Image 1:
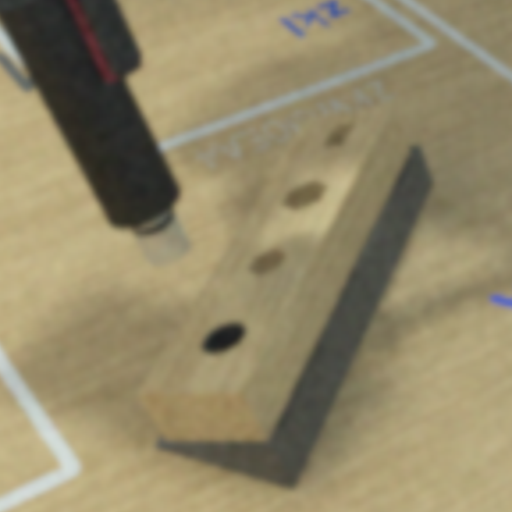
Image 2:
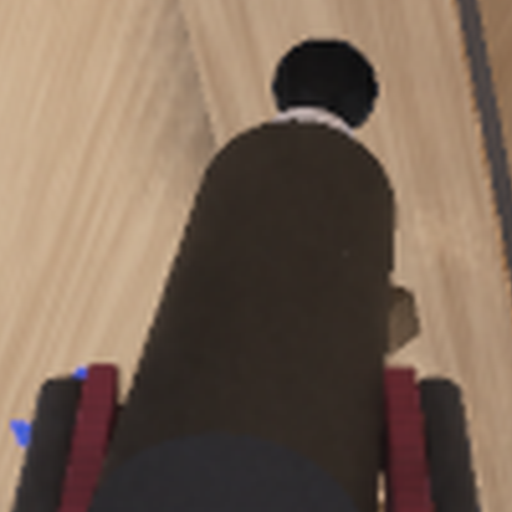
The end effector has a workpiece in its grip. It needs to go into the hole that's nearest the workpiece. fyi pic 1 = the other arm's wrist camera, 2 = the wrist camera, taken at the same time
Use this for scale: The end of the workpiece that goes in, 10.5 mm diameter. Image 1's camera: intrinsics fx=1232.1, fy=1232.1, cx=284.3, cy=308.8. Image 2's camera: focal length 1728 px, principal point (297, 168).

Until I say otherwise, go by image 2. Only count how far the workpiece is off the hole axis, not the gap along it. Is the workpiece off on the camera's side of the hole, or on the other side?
the camera's side
